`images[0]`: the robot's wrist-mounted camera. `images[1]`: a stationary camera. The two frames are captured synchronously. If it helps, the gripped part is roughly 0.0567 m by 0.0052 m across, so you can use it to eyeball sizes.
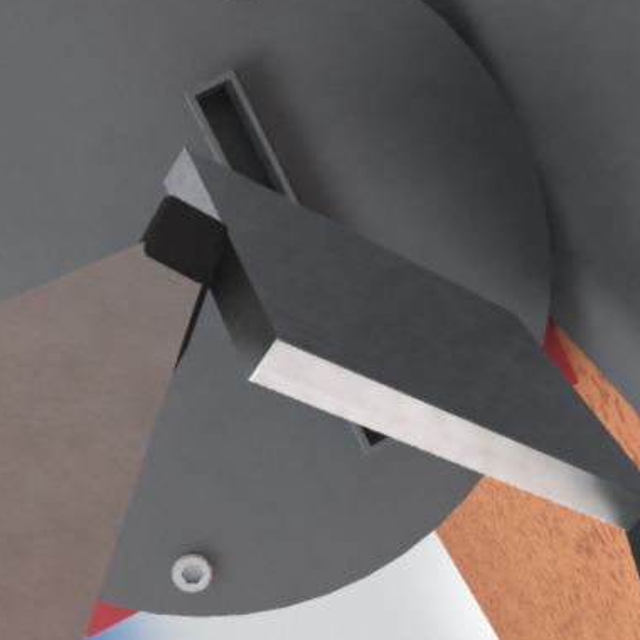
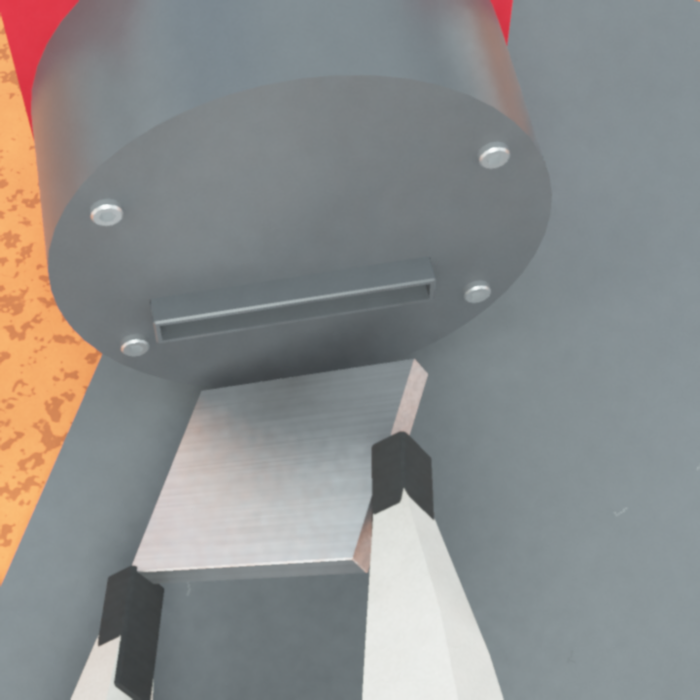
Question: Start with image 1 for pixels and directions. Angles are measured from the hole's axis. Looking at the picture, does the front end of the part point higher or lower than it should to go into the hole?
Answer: higher
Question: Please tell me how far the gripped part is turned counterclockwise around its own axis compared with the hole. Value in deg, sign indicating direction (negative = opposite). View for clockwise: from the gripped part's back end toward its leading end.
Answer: 34.5
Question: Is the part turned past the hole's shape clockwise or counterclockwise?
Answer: counterclockwise
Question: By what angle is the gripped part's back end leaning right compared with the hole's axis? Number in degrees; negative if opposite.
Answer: 10.1
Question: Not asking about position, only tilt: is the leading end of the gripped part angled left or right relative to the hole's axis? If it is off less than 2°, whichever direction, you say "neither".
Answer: left
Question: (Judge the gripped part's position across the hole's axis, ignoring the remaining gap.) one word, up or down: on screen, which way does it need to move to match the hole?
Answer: down
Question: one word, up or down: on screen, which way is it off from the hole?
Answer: up
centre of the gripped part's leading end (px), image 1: [354, 252]
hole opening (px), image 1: [302, 268]
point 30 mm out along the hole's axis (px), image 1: [327, 286]
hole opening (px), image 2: [296, 312]
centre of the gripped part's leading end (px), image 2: [309, 382]
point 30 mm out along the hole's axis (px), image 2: [321, 435]
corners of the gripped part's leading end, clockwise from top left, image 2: [201, 390], [414, 357], [428, 373], [216, 403]
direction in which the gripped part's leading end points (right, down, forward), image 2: [0.27, -0.80, 0.54]
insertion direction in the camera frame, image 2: [-0.19, -0.83, 0.53]
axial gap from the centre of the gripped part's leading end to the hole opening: 13.5 mm
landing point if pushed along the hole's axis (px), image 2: [298, 328]
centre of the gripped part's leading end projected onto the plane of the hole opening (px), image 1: [341, 247]
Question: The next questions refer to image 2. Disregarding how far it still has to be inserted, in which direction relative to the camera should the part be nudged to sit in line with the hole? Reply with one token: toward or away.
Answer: toward
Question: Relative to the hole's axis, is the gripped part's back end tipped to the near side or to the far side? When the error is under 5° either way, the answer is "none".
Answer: none
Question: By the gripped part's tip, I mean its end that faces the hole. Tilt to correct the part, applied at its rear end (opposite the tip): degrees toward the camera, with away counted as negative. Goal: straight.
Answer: -4.0°
